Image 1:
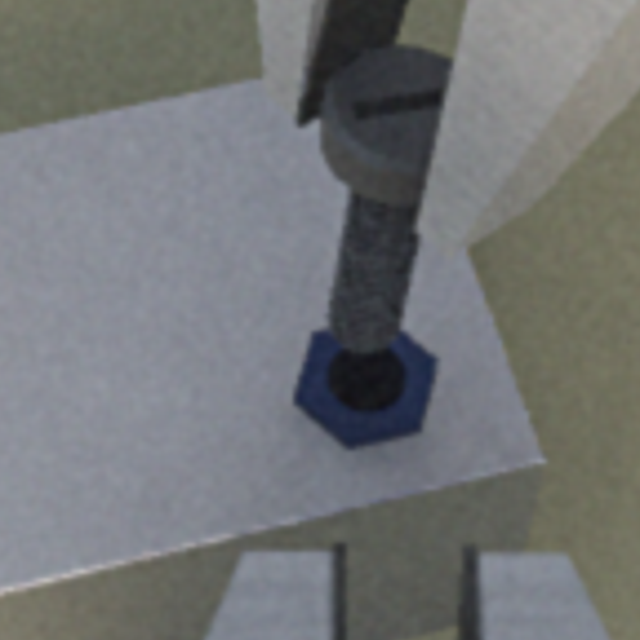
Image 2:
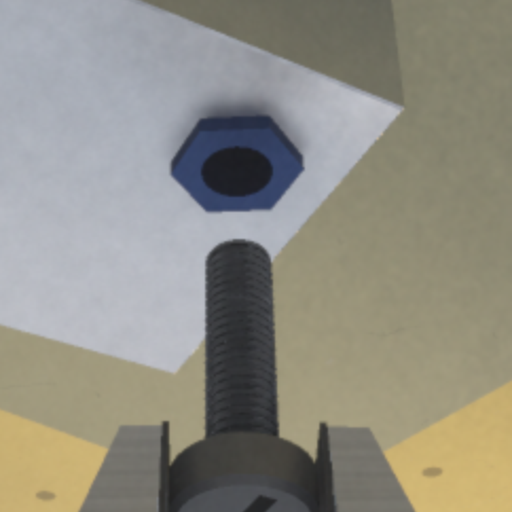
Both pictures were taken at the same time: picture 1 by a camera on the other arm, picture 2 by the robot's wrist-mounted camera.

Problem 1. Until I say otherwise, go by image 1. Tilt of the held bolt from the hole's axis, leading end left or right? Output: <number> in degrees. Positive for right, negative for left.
-3

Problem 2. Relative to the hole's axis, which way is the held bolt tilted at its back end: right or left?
Right

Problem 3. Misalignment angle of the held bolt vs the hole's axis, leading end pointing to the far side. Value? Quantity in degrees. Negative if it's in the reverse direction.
-4

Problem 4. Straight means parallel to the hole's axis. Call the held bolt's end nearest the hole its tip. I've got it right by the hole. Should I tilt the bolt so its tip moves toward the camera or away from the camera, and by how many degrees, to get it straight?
Tip away from the camera, 4°

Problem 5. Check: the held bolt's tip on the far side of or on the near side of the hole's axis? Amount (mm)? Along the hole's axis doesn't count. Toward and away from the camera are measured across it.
Near side, 1.3 mm

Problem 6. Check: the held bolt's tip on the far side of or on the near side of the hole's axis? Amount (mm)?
Near side, 1.3 mm

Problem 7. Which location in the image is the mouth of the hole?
(366, 376)

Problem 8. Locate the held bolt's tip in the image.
(363, 323)

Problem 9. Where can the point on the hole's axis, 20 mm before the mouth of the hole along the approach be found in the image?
(373, 300)

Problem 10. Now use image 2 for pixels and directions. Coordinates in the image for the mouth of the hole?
(237, 172)

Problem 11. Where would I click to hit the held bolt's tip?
(238, 260)

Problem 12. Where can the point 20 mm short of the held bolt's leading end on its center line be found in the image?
(240, 365)

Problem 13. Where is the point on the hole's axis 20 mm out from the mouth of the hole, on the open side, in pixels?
(238, 273)

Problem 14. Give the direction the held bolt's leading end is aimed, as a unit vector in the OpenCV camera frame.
[0.01, -0.79, 0.61]

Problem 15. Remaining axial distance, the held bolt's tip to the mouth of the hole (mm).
16.3 mm

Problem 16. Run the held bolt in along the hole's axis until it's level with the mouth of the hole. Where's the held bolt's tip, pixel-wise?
(237, 179)

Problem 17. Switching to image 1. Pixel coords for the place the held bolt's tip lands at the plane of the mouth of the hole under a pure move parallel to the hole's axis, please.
(358, 384)
